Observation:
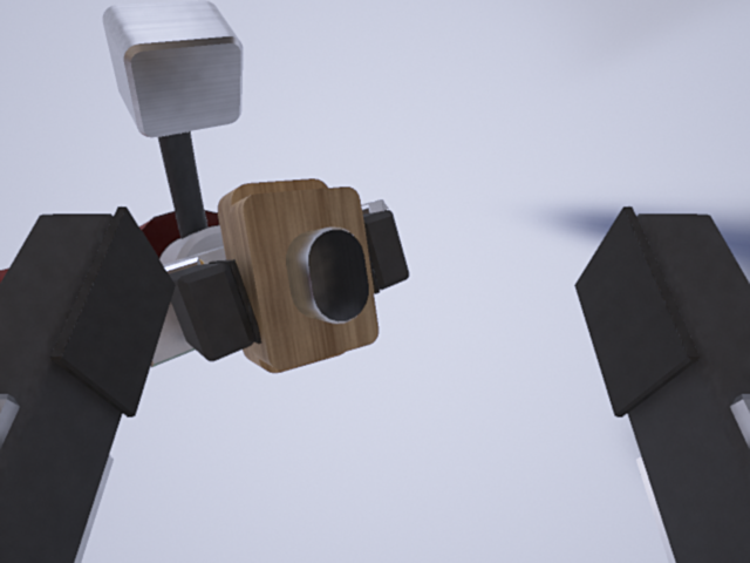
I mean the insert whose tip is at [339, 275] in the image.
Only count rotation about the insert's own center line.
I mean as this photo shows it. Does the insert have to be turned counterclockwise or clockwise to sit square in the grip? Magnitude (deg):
counterclockwise, 9°
